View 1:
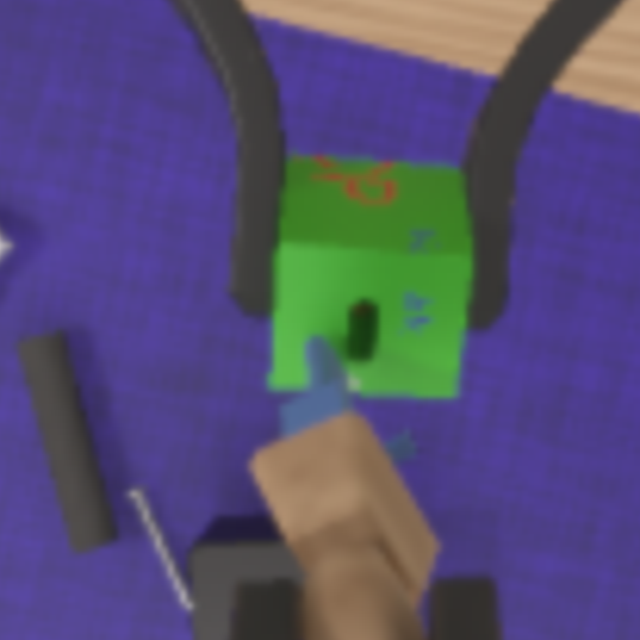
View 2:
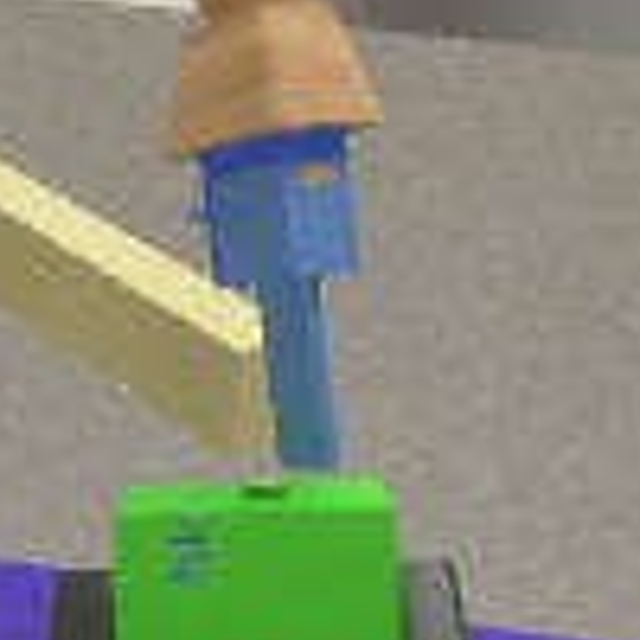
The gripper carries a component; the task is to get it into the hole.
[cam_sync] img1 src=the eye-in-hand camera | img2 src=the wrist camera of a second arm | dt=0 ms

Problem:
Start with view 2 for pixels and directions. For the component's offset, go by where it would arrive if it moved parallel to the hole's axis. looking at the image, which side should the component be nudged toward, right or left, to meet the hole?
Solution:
left
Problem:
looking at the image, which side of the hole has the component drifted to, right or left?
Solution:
right
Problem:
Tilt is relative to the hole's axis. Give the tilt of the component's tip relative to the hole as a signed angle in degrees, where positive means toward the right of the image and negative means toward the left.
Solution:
+5.6°
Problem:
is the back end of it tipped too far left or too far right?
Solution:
left
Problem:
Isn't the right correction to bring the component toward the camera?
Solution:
Yes
